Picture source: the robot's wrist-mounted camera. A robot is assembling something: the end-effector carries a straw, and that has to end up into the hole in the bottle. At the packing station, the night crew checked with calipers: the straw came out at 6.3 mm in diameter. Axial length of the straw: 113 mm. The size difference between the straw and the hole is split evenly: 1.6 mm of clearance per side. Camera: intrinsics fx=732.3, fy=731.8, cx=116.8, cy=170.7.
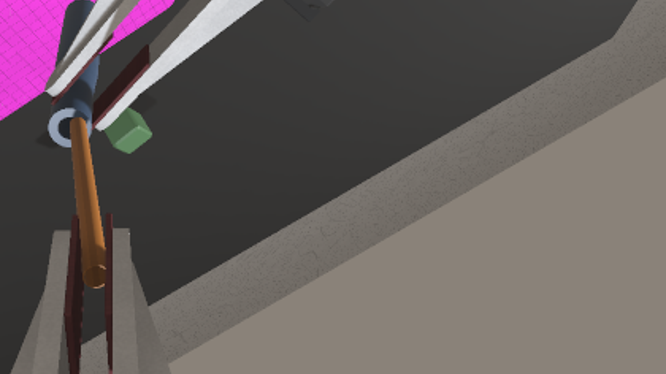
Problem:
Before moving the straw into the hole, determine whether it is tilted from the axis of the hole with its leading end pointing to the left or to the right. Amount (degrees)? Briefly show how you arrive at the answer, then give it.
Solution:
Leading end at [77, 125]
50 mm back along its center line: [83, 175]
If it were straight, that would be at [71, 192]
The difference has a component of 10.2 px to the right
At about 3.18 px/mm, that's 10.2 / 3.18 = 3.2 mm
Its rear end leans asin(3.2 / 50) = 4° that way, so its leading end points to the left
Answer: Left, 4°
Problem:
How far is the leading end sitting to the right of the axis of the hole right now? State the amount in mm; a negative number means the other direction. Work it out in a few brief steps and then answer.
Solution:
Leading end at [77, 125], hole at [70, 128]
Gap along the axis ≈ 1.4 mm
Pushed straight in, it lands at [78, 123]
Its miss has a component of 7.5 px to the right
Scale that way ≈ 2.64 px/mm
Offset = 7.5 / 2.64 = 2.8 mm
Answer: 2.8
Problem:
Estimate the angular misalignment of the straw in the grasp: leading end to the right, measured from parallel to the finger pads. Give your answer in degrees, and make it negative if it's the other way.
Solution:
-5
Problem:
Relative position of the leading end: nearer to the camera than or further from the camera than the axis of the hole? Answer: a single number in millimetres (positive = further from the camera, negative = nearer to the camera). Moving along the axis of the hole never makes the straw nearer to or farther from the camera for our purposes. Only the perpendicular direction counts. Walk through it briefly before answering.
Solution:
Leading end at [77, 125], hole at [70, 128]
Gap along the axis ≈ 1.4 mm
Pushed straight in, it lands at [78, 123]
Its miss has a component of 5.5 px nearer to the camera
Scale that way ≈ 2.38 px/mm
Offset = 5.5 / 2.38 = 2.3 mm
Answer: -2.3
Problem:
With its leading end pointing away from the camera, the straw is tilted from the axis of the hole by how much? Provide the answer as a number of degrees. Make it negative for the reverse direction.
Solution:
7
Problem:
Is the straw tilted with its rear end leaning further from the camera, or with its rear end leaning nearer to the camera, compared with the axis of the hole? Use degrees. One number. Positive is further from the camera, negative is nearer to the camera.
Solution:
-7
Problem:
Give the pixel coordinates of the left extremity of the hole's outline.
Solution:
[57, 126]
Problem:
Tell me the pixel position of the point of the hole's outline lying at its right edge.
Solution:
[82, 129]
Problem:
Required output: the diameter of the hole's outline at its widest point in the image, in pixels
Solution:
25 px
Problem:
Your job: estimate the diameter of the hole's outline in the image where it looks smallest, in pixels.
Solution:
22 px
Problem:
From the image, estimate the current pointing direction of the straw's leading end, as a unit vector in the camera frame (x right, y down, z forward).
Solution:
[-0.09, -0.37, 0.92]
